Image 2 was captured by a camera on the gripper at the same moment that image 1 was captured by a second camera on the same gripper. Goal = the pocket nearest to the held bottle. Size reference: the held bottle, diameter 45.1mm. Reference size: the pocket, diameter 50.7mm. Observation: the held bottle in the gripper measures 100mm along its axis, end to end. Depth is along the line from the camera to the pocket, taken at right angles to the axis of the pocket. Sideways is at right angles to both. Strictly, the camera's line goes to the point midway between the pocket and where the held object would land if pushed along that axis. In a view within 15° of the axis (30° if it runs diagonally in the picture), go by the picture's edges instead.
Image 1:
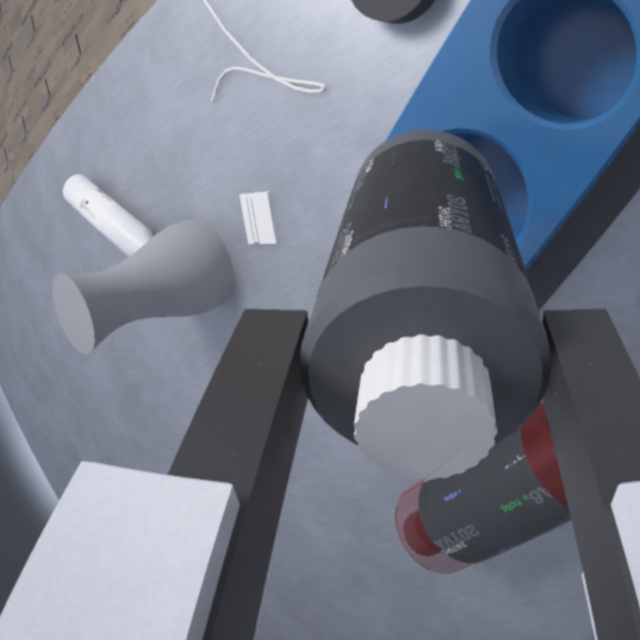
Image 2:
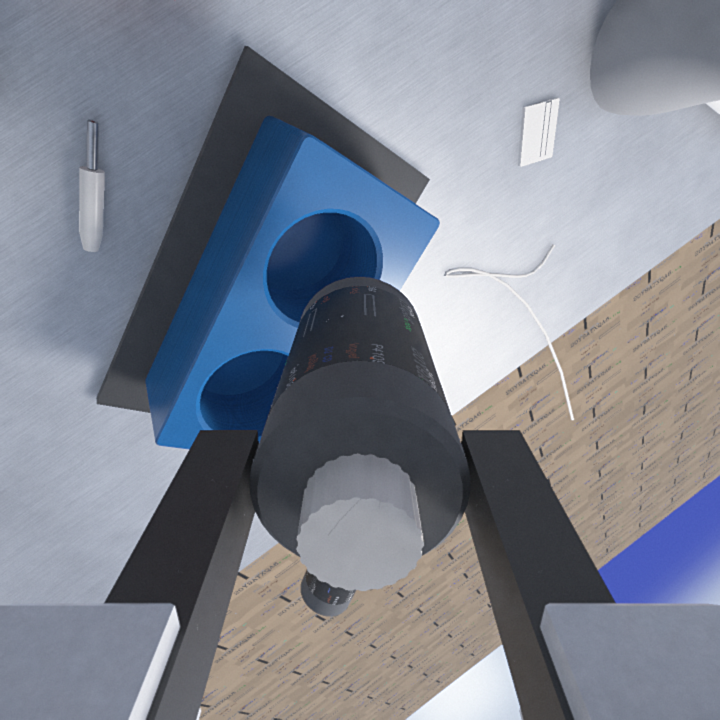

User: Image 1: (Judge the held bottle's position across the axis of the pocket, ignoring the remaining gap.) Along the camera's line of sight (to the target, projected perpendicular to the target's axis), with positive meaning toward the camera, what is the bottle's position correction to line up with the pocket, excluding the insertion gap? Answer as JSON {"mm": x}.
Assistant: {"mm": -5.8}
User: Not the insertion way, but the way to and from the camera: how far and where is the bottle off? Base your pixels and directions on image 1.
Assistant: 5.8 mm too close to the camera
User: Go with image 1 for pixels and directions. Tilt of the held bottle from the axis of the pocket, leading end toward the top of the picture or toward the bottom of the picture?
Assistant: Up
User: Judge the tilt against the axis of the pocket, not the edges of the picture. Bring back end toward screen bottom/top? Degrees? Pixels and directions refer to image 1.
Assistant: Toward screen top, 20.8°
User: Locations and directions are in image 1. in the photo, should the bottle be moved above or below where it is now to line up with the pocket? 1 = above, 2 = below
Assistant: 2
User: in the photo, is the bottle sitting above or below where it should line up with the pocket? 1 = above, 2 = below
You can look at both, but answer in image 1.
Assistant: 1
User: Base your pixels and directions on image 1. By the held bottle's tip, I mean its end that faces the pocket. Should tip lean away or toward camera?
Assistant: toward
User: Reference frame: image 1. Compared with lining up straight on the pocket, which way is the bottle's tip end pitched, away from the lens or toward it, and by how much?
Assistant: Away from the lens, 18.2°
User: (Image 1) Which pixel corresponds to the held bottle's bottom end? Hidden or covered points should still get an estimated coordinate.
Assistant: x=425, y=197
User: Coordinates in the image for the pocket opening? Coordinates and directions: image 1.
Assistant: x=462, y=199
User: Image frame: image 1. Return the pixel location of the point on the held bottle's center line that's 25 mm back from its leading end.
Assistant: x=425, y=231
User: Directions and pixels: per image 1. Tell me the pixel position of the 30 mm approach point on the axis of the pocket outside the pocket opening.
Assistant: x=429, y=216
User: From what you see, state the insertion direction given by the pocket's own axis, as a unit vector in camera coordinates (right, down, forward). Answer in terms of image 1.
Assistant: [0.43, -0.23, 0.87]
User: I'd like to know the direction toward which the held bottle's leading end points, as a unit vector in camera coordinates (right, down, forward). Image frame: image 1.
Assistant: [0.00, -0.43, 0.90]
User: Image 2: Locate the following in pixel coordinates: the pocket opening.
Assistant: x=326, y=273
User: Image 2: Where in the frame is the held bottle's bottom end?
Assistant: x=360, y=334
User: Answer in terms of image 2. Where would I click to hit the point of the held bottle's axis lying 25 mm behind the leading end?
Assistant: x=360, y=364
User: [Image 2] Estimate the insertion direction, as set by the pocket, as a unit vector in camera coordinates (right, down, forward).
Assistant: [-0.43, -0.53, 0.73]
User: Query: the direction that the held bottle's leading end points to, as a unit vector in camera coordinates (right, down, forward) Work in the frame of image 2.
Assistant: [0.00, -0.43, 0.90]
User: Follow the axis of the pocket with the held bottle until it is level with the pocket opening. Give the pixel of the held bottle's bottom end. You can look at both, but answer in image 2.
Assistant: x=322, y=292
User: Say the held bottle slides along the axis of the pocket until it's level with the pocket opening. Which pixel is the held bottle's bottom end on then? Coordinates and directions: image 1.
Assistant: x=468, y=179
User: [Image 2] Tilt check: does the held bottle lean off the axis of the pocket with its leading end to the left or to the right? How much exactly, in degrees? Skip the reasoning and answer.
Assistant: Right, 13.8 degrees
